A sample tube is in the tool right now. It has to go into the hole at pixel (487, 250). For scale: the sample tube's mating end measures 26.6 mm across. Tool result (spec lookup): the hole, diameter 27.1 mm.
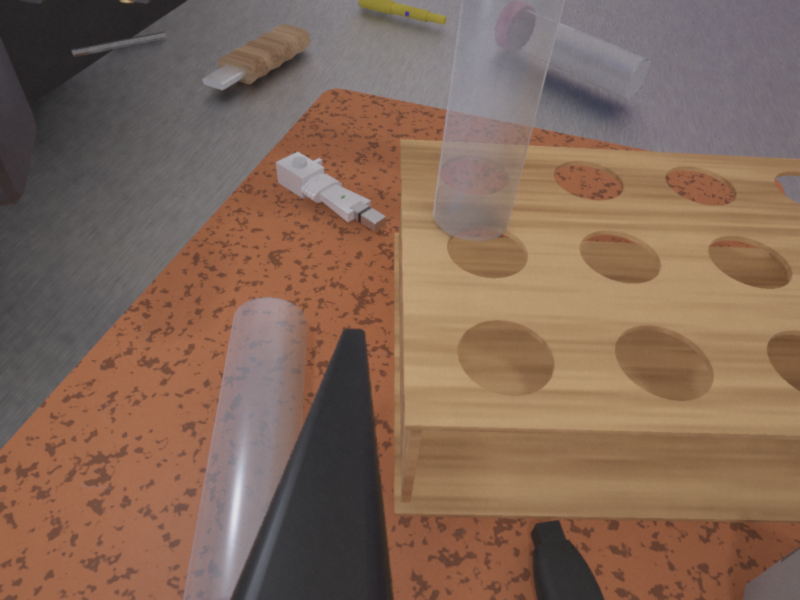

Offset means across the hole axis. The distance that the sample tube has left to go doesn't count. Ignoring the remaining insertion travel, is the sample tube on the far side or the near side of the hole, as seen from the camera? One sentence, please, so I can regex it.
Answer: It is on the far side.
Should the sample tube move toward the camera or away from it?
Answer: toward
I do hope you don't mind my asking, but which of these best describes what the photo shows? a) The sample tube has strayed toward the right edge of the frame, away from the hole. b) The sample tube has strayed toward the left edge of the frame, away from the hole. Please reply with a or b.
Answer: b
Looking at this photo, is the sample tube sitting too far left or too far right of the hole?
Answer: It's sitting too far left.
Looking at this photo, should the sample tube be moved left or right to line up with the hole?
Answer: It should be moved right.
